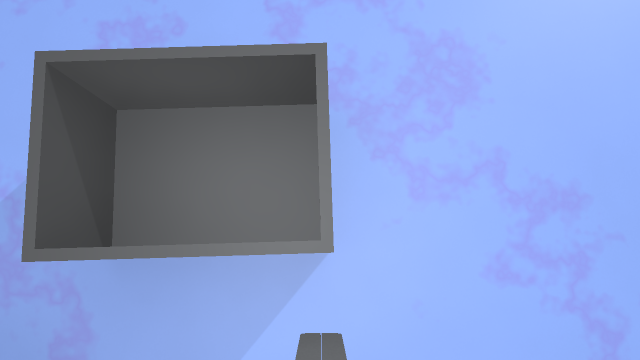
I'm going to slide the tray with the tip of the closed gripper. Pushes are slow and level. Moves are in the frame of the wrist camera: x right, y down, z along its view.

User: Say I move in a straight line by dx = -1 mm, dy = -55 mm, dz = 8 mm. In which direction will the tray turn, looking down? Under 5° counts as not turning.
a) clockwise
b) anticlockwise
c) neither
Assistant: b

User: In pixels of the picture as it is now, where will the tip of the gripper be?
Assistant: [317, 175]

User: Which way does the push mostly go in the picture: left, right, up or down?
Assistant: up

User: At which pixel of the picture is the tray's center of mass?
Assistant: [205, 166]

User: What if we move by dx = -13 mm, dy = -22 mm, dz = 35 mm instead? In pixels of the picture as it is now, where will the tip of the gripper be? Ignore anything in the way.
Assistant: [288, 254]

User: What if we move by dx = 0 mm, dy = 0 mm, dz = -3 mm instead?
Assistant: [321, 342]

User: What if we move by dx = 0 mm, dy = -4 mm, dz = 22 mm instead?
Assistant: [319, 306]

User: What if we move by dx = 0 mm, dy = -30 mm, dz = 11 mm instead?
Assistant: [320, 243]
